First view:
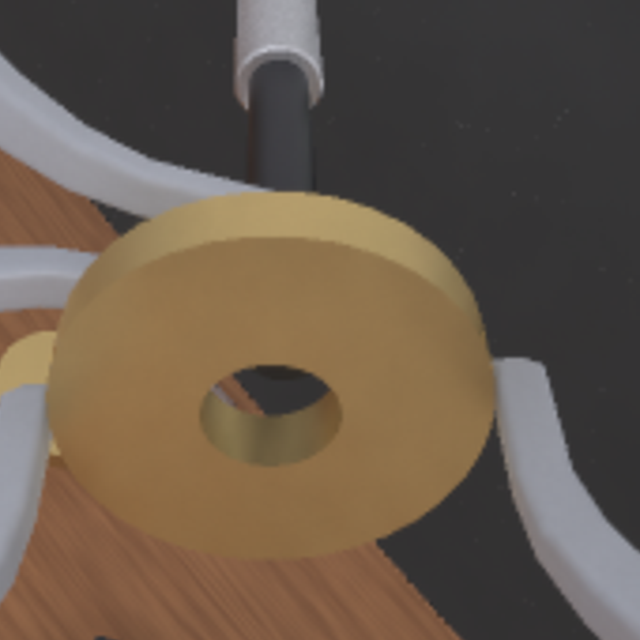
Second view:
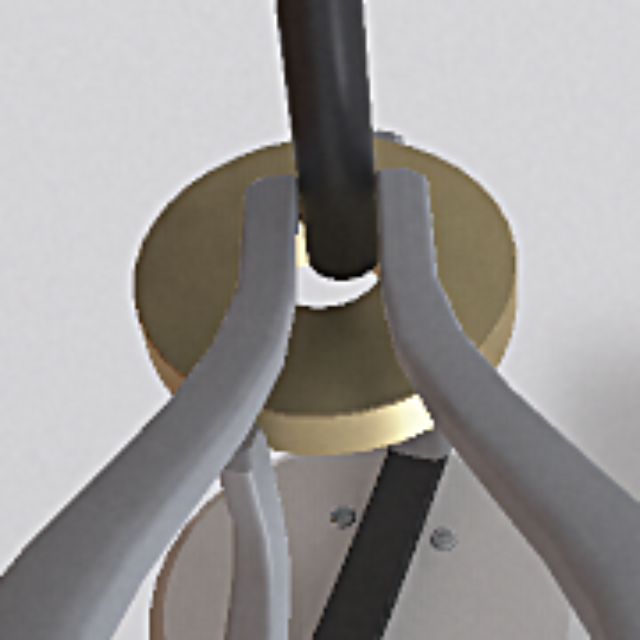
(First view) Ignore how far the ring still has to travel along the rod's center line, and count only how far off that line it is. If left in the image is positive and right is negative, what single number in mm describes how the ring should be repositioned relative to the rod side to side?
-1.6 mm
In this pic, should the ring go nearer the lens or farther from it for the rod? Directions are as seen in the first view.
Nearer
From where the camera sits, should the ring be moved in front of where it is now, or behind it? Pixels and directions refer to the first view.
in front
